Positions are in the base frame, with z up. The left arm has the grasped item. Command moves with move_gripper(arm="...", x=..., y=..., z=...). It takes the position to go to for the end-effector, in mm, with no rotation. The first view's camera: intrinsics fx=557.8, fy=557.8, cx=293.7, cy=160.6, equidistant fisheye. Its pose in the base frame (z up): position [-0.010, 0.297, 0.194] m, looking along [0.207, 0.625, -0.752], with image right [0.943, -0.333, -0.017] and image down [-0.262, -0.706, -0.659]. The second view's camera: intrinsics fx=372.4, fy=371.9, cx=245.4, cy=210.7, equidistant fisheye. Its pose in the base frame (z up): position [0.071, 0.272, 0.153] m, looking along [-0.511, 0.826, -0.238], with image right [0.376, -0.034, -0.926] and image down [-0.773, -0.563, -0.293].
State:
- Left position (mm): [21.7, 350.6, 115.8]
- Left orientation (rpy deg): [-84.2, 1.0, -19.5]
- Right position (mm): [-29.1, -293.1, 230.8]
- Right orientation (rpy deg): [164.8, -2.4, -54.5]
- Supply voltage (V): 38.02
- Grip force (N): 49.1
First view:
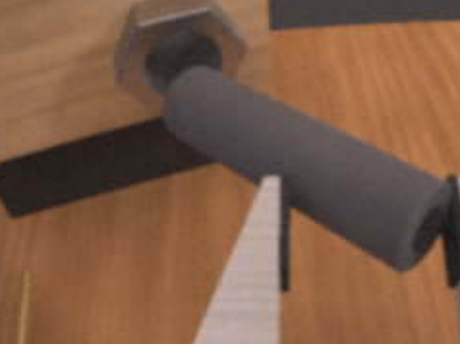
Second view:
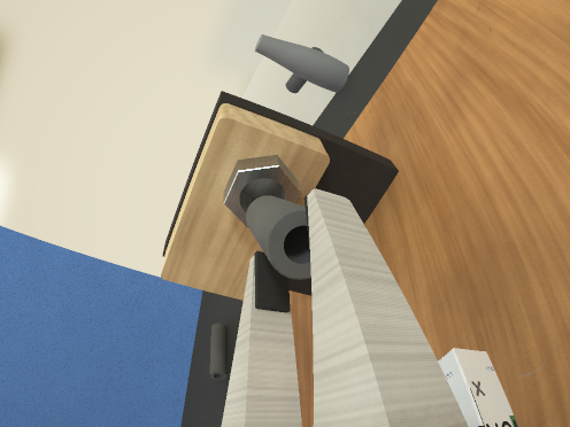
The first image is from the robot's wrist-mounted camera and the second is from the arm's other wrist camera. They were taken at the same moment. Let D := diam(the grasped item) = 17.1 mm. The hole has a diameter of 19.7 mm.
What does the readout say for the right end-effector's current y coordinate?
-293.1
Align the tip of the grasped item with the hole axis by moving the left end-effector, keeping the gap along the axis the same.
move_gripper(arm="left", x=22.0, y=350.6, z=117.0)
